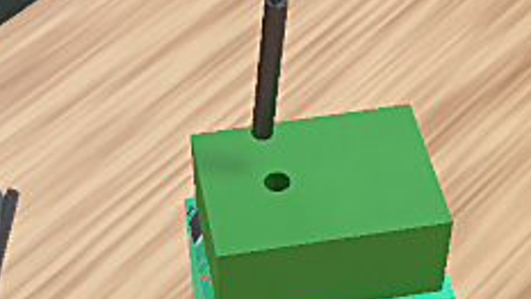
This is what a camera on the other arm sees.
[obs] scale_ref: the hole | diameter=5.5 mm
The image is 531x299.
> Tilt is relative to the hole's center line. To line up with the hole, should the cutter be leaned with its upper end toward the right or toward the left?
Its upper end should be leaned toward the left.

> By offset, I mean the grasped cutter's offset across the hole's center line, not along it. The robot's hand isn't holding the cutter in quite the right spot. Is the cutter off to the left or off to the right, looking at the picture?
It's off to the left.

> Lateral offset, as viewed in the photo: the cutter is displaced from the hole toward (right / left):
Left

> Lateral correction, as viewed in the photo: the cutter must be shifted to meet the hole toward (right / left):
Right

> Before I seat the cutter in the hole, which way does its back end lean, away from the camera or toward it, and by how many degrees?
Away from the camera, by 2.6 degrees.

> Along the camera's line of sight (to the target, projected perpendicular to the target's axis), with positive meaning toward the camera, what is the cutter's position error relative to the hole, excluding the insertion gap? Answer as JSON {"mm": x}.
{"mm": -4.2}

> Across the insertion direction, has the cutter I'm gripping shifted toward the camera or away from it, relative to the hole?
It has shifted away from the camera.

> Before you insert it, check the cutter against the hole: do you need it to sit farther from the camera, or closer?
Closer
